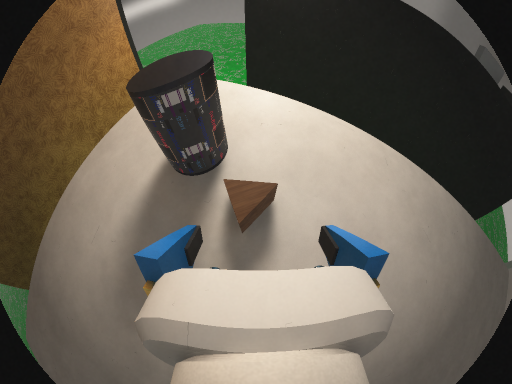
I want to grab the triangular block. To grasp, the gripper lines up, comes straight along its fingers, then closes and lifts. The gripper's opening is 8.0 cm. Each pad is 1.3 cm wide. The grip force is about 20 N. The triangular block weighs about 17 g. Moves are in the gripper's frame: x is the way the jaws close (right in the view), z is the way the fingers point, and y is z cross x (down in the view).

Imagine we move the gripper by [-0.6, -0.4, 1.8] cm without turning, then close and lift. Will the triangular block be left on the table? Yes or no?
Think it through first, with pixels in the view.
Open fingertips: [200, 216] and [306, 217]
Their height above the table: 3.4 cm
Way in: clear.
The fingers overlap it by 0.3 cm from their tips.
They meet a corner or a slope.
That's too steep for friction to hold.
Answer: Yes

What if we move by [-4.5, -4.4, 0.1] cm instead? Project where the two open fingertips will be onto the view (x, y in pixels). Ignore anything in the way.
[136, 171] and [254, 167]
